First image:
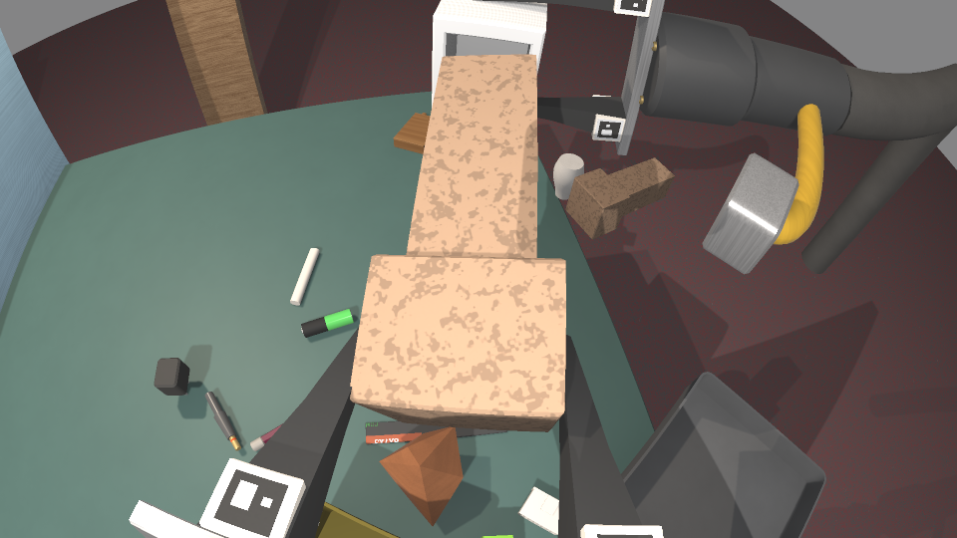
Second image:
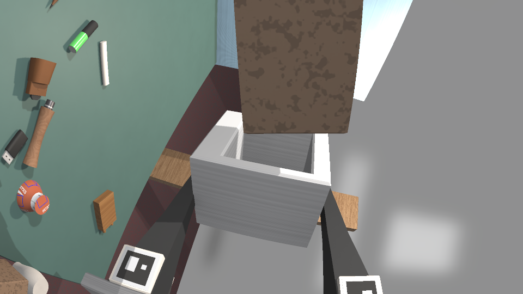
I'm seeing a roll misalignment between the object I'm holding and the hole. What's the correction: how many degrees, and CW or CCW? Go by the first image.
9° CW
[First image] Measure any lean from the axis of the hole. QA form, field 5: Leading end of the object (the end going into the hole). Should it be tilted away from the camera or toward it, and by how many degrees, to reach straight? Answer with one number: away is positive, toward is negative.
7°
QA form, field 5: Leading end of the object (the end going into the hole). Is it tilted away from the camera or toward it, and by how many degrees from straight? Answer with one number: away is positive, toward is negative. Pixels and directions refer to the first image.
-7°
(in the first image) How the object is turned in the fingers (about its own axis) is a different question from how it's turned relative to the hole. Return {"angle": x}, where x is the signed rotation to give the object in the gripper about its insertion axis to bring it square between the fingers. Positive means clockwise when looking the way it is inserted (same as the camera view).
{"angle": 9}
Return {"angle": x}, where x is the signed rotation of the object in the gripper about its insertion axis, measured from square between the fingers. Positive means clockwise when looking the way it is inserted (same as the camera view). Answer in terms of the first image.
{"angle": -9}
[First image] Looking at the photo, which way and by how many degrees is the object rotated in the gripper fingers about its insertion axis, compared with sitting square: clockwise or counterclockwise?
counterclockwise, 9°
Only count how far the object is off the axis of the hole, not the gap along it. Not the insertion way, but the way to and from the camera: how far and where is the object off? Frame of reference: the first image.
7.1 mm too close to the camera
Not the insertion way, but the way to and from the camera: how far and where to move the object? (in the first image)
7.1 mm farther from the camera
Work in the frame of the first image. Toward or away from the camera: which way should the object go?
Away from the camera
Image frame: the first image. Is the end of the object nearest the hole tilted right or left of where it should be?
left
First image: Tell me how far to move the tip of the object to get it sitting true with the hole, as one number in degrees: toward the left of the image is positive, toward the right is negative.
-5°
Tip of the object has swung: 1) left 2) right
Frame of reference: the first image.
1
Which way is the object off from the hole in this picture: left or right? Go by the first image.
right
